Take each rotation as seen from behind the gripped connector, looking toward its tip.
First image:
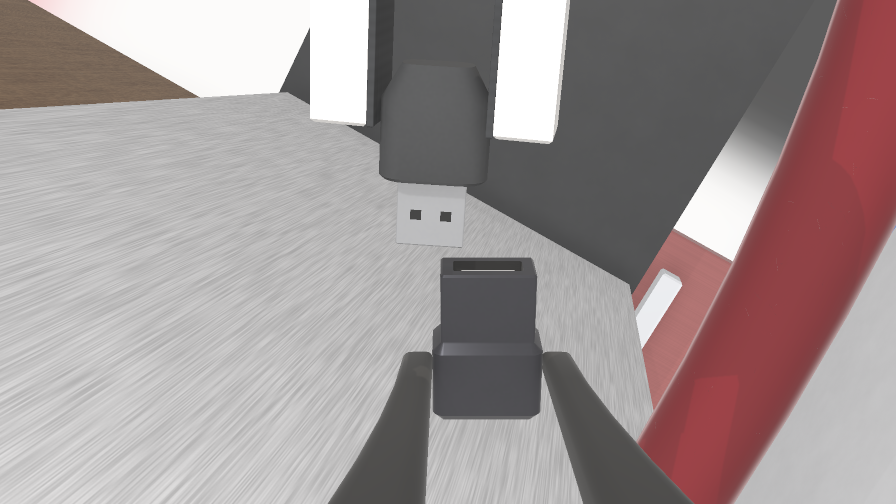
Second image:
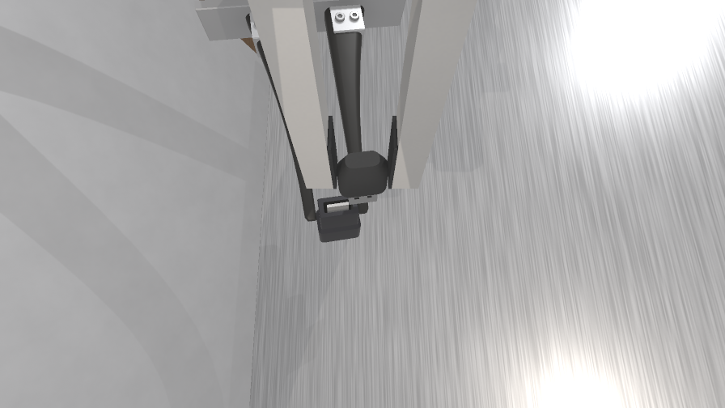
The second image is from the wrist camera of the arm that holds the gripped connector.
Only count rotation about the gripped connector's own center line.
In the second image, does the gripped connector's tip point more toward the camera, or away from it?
away
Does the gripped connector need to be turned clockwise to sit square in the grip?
yes
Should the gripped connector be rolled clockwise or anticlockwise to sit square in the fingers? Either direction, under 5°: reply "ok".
clockwise
